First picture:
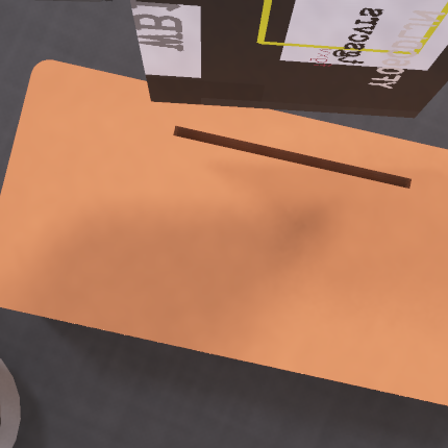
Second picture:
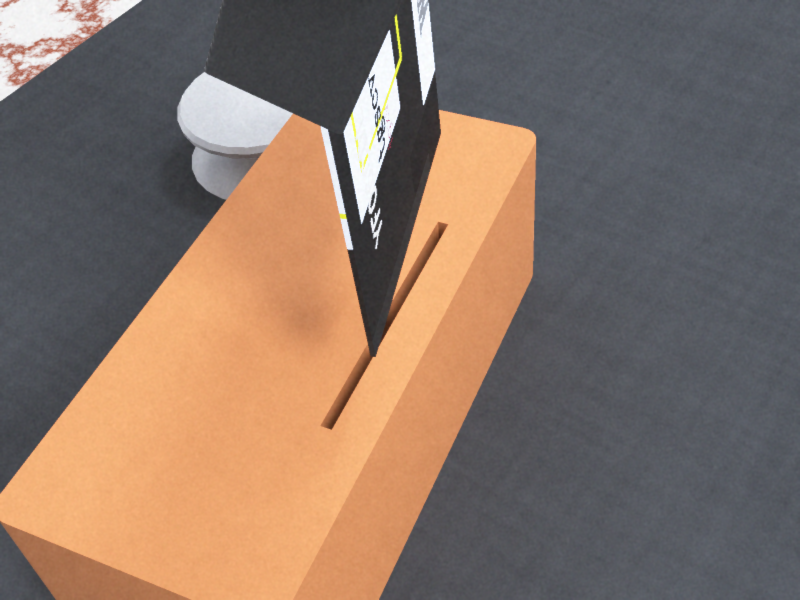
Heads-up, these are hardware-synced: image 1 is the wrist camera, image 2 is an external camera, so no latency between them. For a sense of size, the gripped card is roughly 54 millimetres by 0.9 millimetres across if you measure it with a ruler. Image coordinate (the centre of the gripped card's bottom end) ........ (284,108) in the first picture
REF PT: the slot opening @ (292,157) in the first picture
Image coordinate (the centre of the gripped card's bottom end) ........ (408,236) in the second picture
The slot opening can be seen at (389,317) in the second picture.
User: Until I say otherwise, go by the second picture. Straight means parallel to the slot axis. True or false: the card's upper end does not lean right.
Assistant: true
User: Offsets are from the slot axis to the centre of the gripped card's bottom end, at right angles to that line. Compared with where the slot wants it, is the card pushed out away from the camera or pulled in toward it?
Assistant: Pushed out
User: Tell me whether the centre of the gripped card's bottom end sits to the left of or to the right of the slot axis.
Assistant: Right
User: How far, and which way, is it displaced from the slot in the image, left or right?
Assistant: 5.4 mm right
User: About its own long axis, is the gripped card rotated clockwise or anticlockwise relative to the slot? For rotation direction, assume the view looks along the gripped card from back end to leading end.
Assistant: Anticlockwise
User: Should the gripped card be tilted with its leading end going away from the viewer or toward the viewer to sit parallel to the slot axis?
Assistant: Toward
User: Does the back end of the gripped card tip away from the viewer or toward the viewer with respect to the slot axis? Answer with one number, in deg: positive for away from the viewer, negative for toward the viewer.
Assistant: -3
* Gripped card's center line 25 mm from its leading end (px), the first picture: (299,64)
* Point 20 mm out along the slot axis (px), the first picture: (297,132)
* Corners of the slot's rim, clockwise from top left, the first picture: (175,125), (411,178), (409,188), (173,135)
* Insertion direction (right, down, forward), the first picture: [-0.04, 0.08, 1.00]
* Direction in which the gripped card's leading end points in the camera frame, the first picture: [-0.10, 0.07, 0.99]
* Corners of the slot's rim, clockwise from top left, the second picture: (437,221), (448,224), (331,429), (320,425)
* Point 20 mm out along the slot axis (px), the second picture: (379,245)
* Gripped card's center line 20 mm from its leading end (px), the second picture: (397,156)
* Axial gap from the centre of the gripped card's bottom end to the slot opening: 20.3 mm
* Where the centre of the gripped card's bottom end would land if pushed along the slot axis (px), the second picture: (416,309)
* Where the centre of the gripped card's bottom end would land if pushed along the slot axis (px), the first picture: (281,136)
